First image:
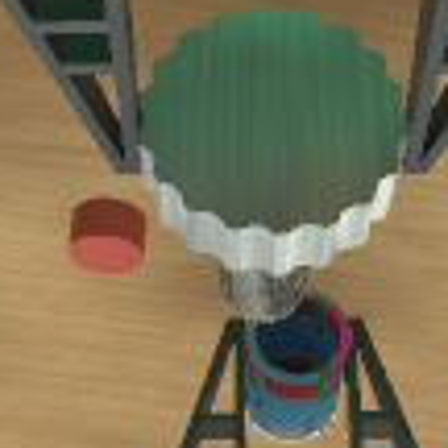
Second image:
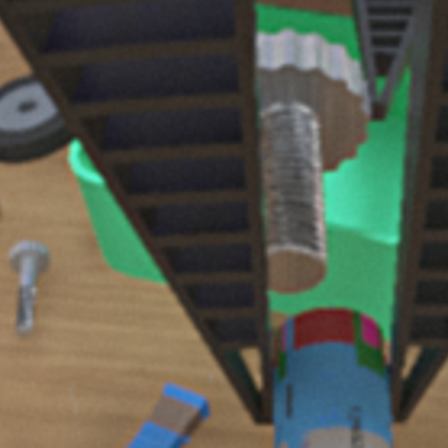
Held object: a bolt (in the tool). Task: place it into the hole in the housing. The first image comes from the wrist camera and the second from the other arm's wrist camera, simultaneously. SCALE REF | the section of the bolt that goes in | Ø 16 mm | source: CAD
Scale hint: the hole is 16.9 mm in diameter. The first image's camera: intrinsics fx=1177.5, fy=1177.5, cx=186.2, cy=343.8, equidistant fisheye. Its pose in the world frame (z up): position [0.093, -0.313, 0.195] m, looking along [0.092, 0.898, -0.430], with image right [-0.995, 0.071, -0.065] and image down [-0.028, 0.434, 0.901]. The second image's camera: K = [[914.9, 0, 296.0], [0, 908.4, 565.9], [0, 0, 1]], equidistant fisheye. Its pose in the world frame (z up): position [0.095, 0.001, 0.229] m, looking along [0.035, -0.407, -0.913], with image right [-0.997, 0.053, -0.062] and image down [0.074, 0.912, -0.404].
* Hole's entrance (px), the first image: (298, 335)
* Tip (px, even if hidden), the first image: (263, 283)
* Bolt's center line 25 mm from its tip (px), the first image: (267, 219)
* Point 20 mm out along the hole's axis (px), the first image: (303, 289)
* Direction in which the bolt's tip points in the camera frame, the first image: [0.03, 0.37, 0.93]
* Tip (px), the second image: (288, 272)
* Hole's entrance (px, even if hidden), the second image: (328, 339)
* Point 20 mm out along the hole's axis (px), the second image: (325, 260)
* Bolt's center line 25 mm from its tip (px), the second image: (287, 185)
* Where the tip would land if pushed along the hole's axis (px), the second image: (290, 345)
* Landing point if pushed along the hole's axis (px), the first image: (261, 326)
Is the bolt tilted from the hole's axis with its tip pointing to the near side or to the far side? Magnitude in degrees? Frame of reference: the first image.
2° to the far side
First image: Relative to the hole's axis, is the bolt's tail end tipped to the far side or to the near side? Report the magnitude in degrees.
2° to the near side
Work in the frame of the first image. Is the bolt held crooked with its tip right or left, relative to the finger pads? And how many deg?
0°
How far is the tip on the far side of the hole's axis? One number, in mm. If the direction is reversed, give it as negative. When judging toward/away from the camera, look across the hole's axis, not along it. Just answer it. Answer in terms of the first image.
1.2
